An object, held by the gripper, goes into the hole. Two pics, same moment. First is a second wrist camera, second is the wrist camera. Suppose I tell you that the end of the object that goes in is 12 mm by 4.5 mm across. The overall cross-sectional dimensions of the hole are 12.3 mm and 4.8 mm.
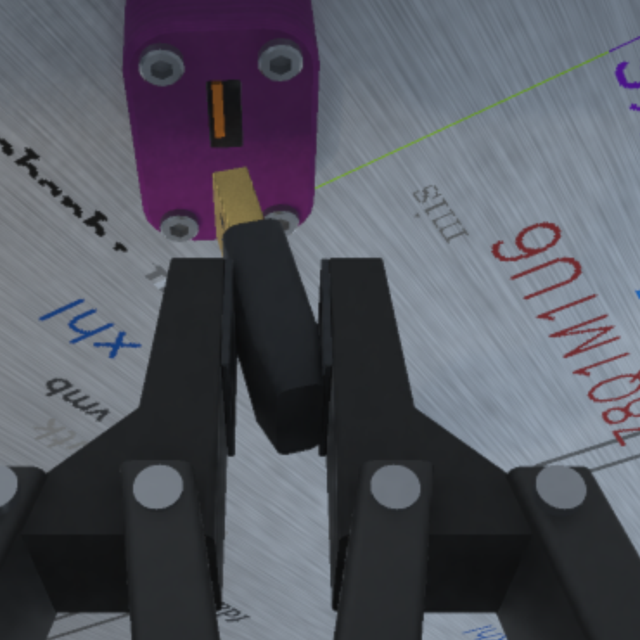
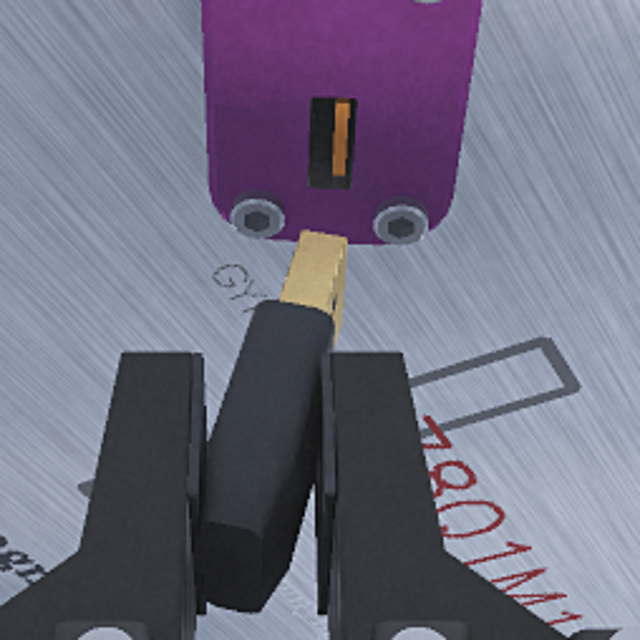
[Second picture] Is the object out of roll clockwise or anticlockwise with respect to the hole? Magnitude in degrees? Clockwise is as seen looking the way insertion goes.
0°
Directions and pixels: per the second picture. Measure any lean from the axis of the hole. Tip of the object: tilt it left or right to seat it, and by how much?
Left by 11°
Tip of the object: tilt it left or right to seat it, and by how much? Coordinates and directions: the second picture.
Left by 11°
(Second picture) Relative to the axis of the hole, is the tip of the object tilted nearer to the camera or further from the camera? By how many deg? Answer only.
0°
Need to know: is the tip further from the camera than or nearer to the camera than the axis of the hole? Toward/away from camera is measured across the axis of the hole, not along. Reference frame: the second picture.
further
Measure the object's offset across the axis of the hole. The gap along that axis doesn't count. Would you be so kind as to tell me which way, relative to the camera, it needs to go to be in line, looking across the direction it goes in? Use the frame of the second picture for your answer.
Toward the camera
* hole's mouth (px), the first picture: [225, 115]
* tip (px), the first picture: [231, 202]
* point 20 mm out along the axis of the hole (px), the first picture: [230, 218]
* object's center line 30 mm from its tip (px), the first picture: [289, 389]
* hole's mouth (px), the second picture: [331, 144]
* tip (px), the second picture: [322, 276]
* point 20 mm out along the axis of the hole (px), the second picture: [324, 283]
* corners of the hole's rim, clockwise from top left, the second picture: [310, 96], [357, 98], [351, 189], [307, 187]
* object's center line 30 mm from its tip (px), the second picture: [244, 527]
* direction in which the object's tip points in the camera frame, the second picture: [0.25, -0.78, 0.58]
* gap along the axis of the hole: 18.1 mm
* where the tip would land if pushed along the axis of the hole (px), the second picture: [329, 152]
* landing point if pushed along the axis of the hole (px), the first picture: [226, 109]
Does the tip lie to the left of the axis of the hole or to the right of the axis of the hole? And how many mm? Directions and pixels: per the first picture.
right, 0.2 mm
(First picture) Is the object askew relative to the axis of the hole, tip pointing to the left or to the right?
left
